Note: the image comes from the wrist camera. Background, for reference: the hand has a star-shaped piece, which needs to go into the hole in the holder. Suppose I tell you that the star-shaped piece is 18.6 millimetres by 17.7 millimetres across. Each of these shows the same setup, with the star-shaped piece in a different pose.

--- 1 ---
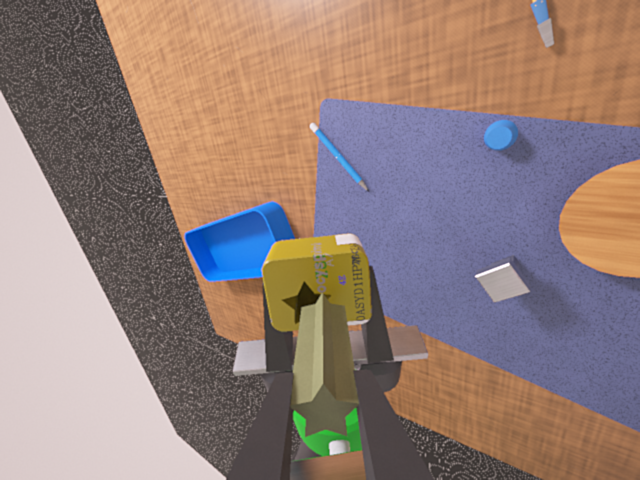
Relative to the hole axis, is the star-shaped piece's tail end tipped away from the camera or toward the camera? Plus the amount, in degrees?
2° toward

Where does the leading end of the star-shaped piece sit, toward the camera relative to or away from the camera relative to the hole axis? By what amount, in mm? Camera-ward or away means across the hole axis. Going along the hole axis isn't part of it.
0.4 mm toward

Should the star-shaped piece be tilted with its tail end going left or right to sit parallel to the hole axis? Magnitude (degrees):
1° right
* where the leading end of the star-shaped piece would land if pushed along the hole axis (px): [323, 304]
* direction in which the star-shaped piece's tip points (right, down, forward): [0.01, -0.29, 0.96]

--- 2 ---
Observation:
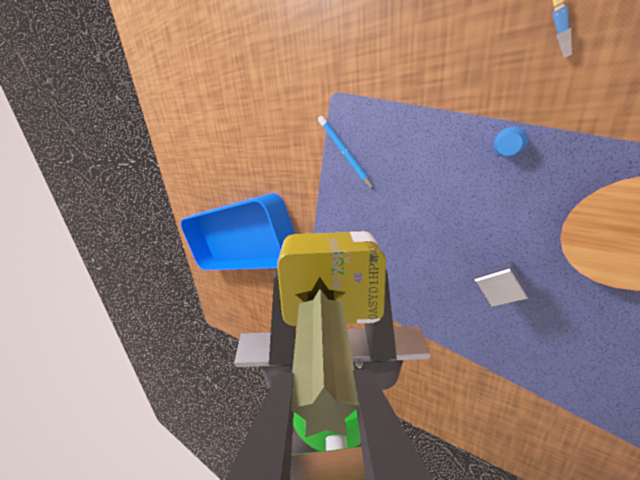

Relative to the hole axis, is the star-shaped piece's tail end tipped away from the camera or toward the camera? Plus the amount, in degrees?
0°

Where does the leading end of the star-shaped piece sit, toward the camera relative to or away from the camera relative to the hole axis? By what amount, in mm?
0.0 mm

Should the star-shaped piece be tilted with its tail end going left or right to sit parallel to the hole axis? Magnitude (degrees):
0°
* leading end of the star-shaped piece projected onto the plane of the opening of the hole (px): [320, 300]
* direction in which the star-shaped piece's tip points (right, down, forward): [-0.01, -0.34, 0.94]

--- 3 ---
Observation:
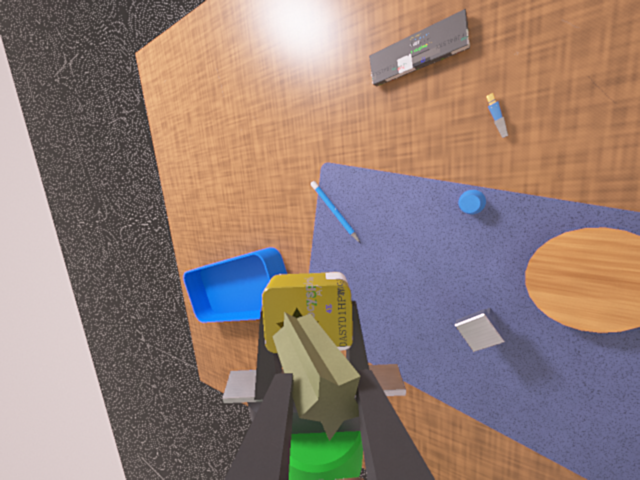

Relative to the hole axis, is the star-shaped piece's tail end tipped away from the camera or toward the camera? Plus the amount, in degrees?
5° toward

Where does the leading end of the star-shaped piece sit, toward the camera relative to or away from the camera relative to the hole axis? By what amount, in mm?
11.7 mm toward

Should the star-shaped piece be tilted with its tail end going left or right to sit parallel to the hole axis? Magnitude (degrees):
16° left
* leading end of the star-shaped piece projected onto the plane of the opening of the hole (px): [298, 307]
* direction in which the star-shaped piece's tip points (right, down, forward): [-0.29, -0.09, 0.95]

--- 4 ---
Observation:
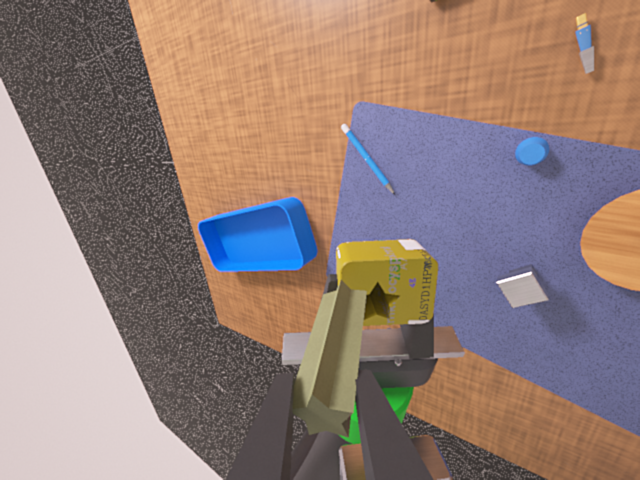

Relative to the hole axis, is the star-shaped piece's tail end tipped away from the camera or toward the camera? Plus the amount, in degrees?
4° away

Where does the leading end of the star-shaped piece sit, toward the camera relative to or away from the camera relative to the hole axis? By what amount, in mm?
18.5 mm toward

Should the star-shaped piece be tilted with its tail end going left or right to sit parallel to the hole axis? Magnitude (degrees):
15° right
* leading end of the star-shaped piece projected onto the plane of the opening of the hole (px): [342, 278]
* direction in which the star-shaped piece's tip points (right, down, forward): [0.21, -0.46, 0.86]

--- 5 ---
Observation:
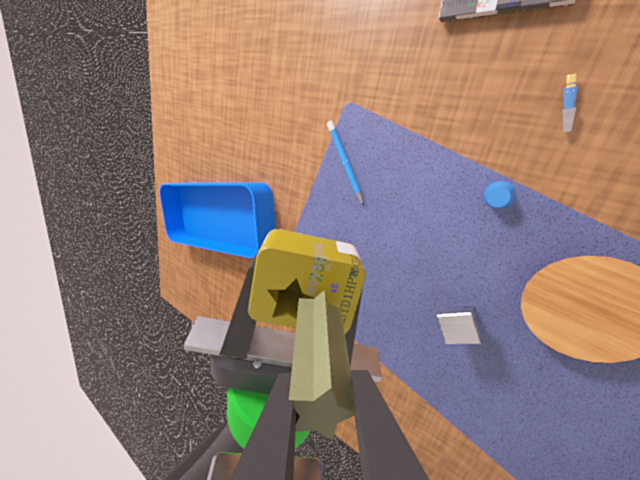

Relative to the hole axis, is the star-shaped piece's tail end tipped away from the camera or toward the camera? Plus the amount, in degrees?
0°

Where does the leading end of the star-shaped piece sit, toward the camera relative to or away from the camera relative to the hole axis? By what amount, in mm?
0.7 mm away

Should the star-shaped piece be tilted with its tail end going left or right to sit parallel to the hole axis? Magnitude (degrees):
0°
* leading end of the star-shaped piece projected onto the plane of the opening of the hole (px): [317, 304]
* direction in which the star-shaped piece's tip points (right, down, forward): [-0.01, -0.33, 0.94]

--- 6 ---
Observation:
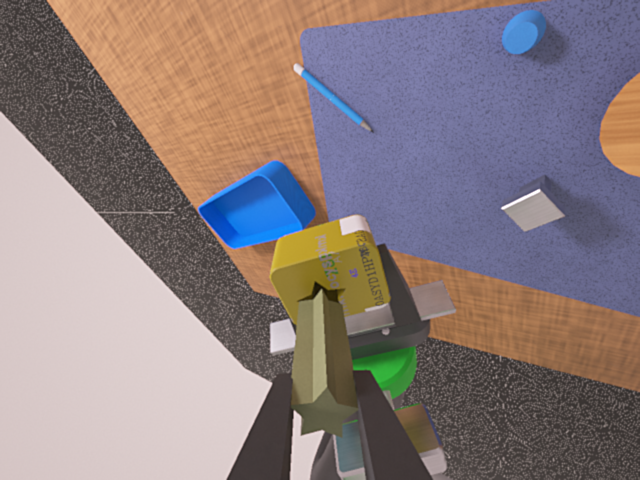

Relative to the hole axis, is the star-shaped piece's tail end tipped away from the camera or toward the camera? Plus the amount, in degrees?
12° toward

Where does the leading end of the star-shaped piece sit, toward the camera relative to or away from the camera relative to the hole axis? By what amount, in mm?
0.9 mm toward
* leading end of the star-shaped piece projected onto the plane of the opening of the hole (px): [319, 299]
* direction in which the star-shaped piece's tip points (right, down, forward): [-0.01, -0.34, 0.94]

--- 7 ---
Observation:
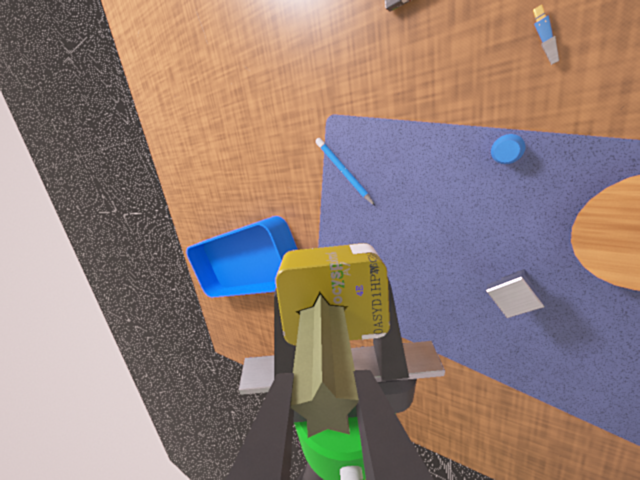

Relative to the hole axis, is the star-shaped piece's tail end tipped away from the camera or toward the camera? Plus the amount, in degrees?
0°

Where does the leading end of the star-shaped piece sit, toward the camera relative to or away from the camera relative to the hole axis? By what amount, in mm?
0.7 mm toward

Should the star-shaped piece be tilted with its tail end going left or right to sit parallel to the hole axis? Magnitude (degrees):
0°
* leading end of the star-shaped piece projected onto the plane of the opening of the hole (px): [322, 315]
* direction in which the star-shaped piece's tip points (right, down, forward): [0.00, -0.26, 0.97]

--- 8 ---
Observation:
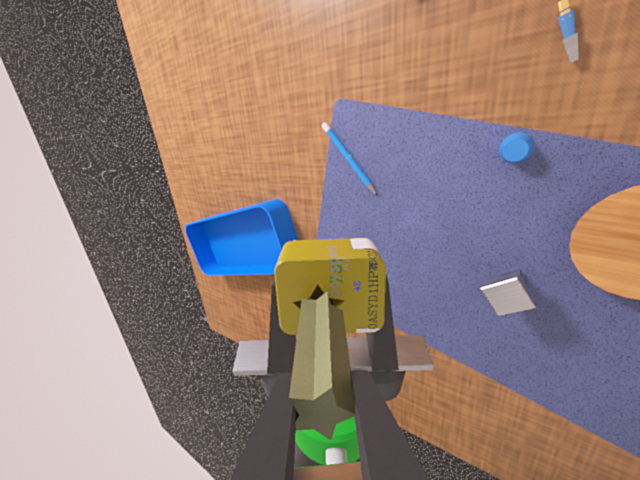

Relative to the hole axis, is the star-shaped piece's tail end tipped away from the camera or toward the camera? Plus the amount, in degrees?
0°

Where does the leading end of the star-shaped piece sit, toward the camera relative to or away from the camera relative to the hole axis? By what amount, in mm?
0.8 mm toward

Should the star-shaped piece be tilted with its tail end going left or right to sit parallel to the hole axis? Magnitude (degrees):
0°
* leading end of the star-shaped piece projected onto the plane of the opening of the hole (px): [320, 307]
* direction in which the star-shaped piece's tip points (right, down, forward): [0.01, -0.32, 0.95]
